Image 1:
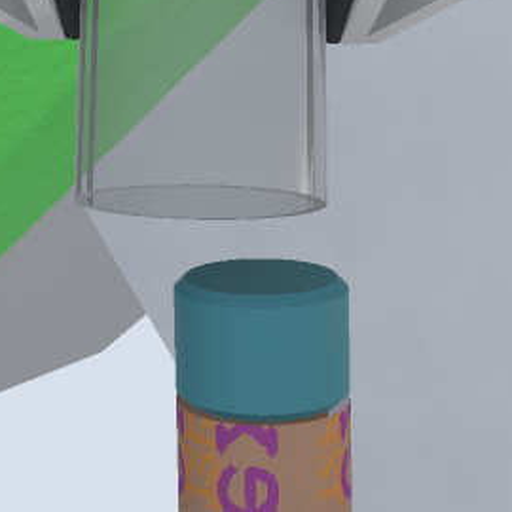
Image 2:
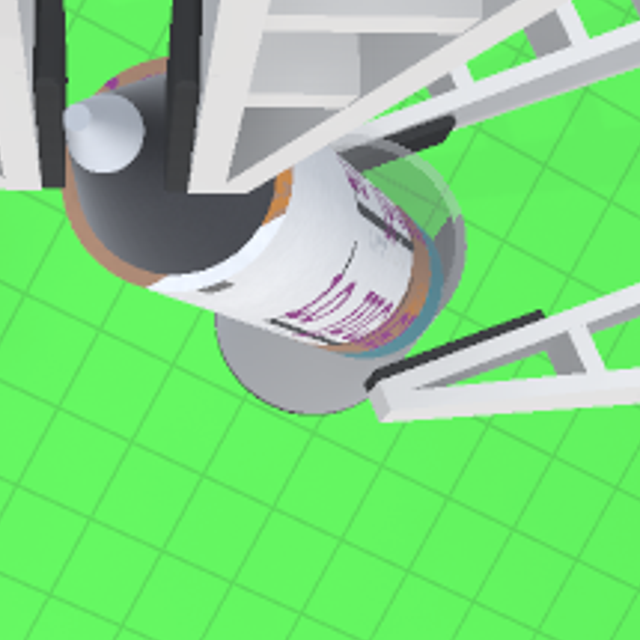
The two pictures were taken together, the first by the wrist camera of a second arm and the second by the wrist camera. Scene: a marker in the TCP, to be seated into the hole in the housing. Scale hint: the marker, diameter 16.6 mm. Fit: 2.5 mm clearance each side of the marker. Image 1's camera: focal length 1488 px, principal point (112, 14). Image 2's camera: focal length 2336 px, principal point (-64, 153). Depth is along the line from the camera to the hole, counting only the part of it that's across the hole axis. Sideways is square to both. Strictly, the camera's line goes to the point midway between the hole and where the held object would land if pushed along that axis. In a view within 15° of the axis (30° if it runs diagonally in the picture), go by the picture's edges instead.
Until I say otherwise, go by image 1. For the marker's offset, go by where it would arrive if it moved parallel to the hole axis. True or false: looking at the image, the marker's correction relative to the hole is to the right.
False

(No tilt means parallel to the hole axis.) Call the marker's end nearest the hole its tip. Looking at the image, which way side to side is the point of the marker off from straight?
Left

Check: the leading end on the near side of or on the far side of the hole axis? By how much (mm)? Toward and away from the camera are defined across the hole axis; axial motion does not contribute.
2.6 mm to the far side

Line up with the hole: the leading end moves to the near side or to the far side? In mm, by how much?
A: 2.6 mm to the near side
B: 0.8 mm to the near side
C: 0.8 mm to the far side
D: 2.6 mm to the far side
A

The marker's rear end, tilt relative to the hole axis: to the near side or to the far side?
Far side

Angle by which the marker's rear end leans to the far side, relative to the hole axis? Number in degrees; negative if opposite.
19

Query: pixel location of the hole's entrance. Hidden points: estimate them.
(200, 203)

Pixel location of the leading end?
(260, 275)

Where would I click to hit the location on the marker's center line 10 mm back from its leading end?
(262, 378)

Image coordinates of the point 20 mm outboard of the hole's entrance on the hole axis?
(197, 421)

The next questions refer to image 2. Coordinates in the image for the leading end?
(364, 280)

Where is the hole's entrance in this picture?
(356, 238)

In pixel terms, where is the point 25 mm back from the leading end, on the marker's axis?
(327, 259)

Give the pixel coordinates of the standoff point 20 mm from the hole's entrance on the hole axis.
(384, 188)

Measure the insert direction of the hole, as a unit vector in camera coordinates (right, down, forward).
[0.03, 0.29, 0.96]

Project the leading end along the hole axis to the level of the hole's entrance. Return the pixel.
(356, 294)

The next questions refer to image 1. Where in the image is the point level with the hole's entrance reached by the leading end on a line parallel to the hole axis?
(260, 208)

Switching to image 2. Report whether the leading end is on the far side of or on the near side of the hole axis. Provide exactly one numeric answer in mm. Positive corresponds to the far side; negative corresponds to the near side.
-5.5

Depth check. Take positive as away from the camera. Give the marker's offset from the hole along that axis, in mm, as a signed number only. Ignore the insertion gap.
-5.5
